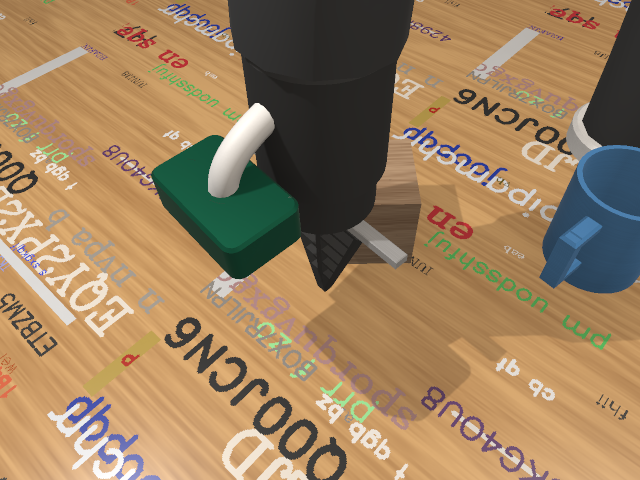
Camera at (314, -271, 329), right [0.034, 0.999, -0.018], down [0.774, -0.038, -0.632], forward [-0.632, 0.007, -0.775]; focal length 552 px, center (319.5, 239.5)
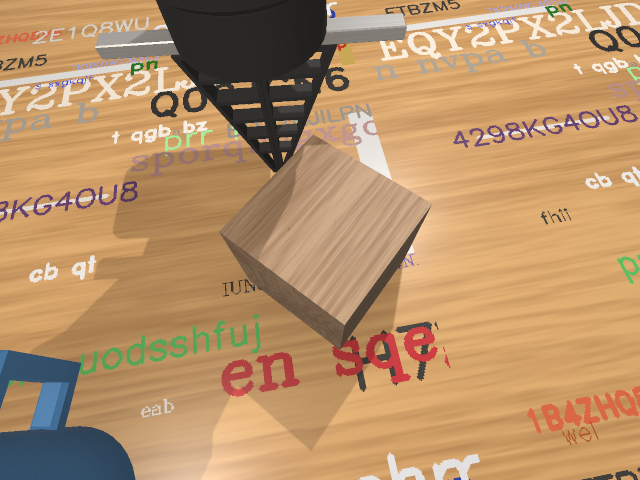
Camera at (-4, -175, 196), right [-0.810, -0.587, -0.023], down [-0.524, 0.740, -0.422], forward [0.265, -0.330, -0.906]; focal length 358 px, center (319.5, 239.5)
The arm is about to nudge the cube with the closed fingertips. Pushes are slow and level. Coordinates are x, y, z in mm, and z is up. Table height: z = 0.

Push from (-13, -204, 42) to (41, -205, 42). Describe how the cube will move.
It slides, and turns clockwise by about 40° (seen from above).

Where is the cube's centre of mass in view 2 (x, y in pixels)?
(327, 248)
